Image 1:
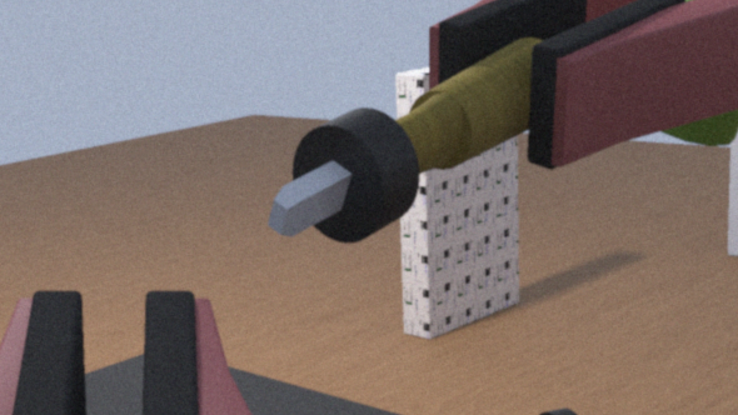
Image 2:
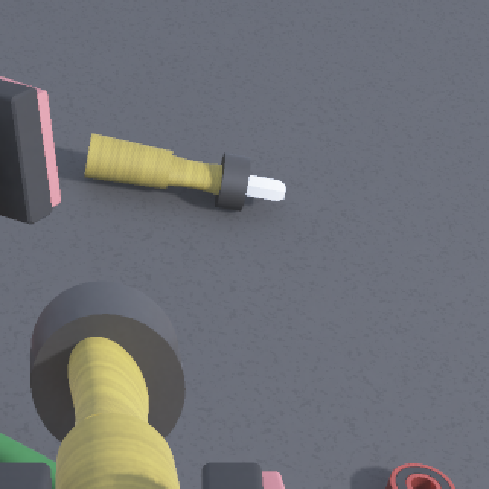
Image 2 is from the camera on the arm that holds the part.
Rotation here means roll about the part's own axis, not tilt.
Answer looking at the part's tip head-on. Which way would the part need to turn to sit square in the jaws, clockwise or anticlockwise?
Anticlockwise

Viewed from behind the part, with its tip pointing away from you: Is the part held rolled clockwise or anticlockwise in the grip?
Anticlockwise

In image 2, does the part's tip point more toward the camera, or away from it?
Away
